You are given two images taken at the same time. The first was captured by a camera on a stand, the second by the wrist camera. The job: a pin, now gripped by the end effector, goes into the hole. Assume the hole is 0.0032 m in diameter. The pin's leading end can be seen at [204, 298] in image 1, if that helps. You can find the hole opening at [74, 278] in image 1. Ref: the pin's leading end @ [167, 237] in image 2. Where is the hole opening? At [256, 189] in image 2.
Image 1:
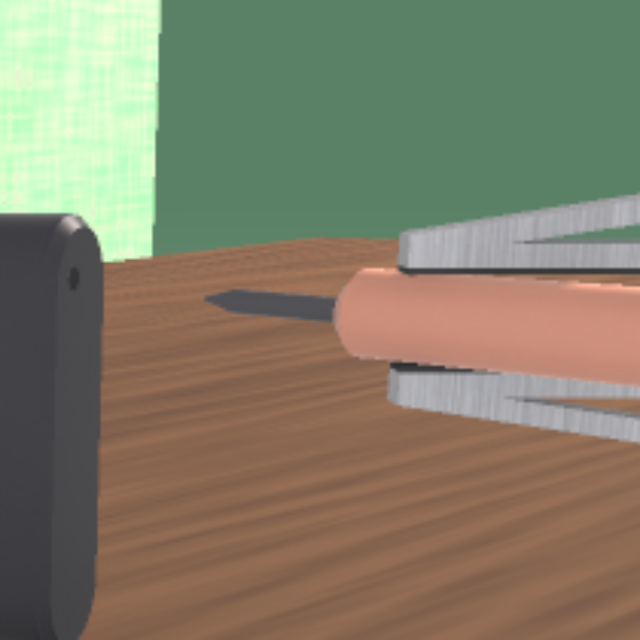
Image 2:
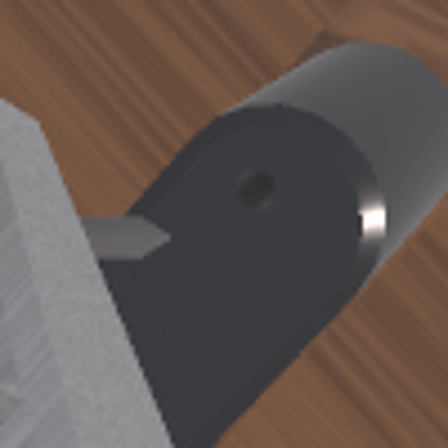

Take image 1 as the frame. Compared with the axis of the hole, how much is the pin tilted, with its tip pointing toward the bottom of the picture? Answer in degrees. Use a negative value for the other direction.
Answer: -3
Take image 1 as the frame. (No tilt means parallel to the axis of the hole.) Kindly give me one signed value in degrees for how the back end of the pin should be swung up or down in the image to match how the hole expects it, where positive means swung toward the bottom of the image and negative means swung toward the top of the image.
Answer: -3°
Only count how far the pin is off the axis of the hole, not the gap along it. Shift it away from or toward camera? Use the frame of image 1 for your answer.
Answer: Away
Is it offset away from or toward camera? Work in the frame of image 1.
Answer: Toward
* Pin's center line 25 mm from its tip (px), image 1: [392, 315]
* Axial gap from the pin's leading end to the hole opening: 17.2 mm
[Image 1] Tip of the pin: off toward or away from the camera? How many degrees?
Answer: Away, 18°
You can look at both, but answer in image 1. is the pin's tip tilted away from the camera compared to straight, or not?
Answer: yes
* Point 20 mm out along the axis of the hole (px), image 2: [186, 243]
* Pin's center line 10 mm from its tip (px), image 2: [94, 237]
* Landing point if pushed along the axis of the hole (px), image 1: [68, 294]
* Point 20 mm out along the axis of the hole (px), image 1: [233, 283]
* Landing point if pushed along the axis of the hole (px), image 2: [228, 191]
